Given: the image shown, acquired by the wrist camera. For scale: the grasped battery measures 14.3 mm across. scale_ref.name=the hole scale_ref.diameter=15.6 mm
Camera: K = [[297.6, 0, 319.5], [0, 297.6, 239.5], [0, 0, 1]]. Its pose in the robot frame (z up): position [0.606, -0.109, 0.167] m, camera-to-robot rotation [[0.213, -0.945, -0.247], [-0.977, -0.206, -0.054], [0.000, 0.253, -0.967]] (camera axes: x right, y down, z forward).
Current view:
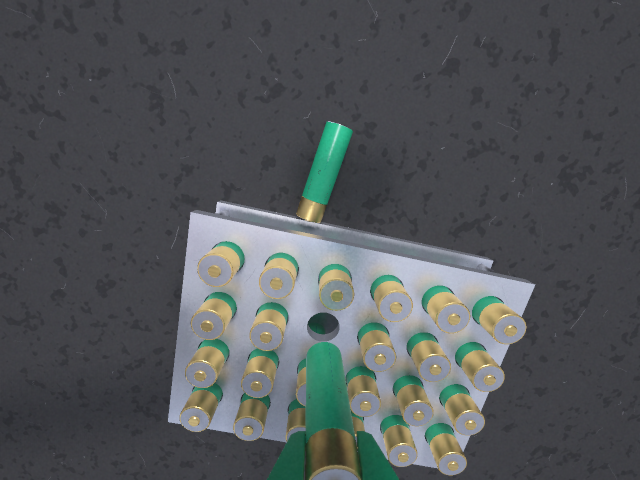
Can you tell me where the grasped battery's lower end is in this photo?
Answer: (323, 356)
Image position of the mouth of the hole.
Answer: (323, 327)
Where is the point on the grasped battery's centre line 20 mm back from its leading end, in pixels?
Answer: (326, 394)
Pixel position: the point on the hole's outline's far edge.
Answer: (323, 341)
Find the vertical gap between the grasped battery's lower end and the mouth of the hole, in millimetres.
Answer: 22
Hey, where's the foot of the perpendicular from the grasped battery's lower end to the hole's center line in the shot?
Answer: (323, 356)
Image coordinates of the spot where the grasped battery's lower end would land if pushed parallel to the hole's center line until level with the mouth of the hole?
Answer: (323, 327)
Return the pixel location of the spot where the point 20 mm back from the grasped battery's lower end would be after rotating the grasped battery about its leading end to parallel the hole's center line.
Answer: (324, 393)
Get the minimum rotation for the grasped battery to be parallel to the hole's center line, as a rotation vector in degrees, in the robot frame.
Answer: [-2, 0, 0]
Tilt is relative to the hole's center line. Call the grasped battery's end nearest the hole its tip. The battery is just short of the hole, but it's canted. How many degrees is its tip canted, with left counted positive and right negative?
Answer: +2°
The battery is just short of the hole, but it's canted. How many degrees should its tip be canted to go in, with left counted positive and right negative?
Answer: -2°
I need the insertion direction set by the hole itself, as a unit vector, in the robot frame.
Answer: [0.00, 0.00, -1.00]
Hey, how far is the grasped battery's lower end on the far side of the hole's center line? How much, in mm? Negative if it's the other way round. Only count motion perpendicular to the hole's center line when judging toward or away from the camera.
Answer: 0
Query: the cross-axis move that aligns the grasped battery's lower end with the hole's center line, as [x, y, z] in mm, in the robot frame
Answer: [0.2, 0.0, 0.0]
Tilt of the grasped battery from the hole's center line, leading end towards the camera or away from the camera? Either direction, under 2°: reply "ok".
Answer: ok
